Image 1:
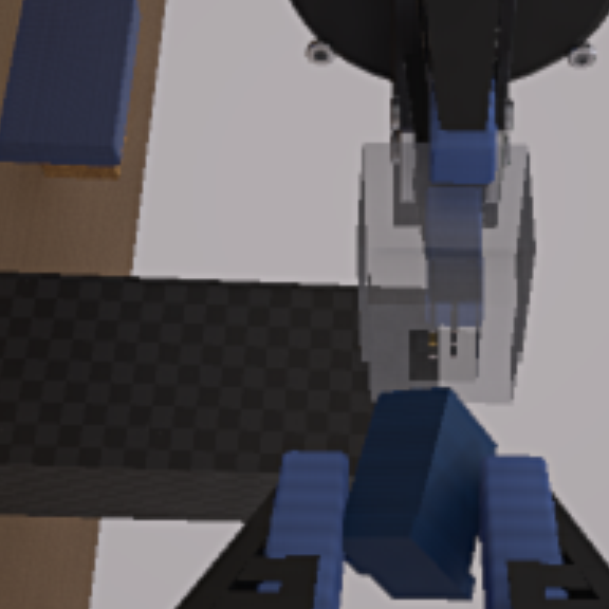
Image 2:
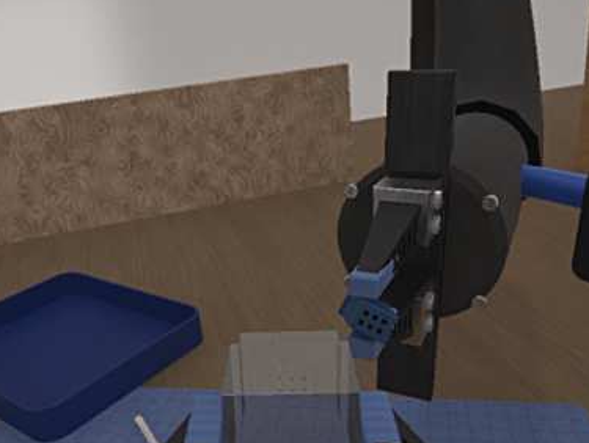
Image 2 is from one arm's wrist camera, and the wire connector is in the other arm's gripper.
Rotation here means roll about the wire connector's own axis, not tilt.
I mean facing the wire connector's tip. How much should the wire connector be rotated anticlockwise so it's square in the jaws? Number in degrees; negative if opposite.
29
